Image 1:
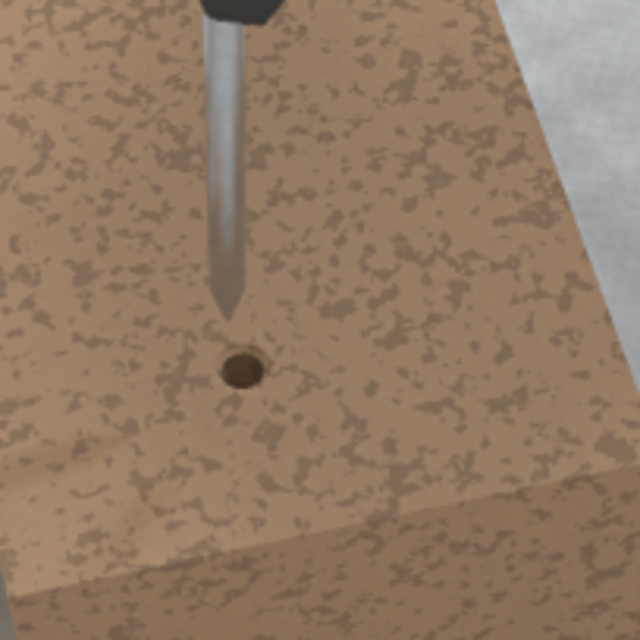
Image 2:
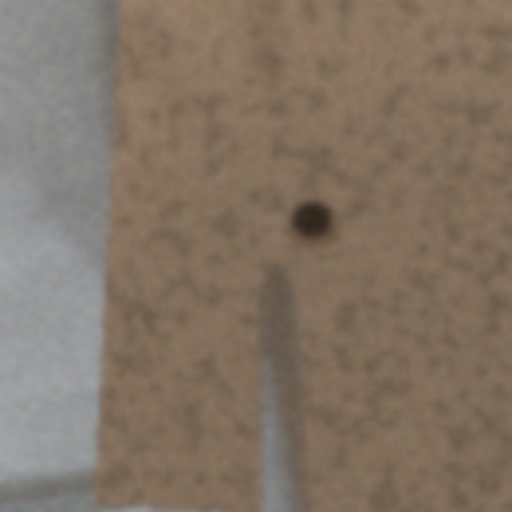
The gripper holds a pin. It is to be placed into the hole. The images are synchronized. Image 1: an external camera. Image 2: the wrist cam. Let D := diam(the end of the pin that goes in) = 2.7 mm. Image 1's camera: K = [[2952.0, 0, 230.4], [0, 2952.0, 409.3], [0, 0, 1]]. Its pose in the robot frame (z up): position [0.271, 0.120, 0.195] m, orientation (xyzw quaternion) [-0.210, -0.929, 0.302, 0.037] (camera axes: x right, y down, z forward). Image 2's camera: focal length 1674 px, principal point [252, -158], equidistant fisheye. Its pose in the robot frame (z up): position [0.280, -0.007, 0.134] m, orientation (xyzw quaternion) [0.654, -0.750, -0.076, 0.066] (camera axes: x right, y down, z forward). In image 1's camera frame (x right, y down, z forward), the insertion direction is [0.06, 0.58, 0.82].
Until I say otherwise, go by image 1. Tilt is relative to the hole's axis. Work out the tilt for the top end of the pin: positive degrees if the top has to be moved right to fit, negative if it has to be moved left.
-3.0°
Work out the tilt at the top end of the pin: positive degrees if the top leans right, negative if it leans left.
+3.0°
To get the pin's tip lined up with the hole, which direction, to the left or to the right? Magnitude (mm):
right, 0.7 mm
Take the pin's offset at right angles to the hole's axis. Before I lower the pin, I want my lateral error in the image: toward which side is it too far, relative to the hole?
The left.
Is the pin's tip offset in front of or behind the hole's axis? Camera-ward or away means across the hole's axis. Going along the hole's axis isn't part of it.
in front
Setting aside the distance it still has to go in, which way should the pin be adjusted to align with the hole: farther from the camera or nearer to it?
Farther
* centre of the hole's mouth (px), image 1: [242, 367]
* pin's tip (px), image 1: [227, 319]
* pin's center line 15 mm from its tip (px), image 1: [226, 184]
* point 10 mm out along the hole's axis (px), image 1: [234, 286]
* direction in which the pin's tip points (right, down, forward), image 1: [0.01, 0.59, 0.81]
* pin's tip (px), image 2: [276, 264]
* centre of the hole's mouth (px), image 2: [312, 222]
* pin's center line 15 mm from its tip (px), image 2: [280, 376]
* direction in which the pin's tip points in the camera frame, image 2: [0.00, -0.25, 0.97]
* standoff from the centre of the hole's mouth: 10.3 mm
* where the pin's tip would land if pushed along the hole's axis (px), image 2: [274, 206]
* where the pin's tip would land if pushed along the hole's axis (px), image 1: [235, 402]
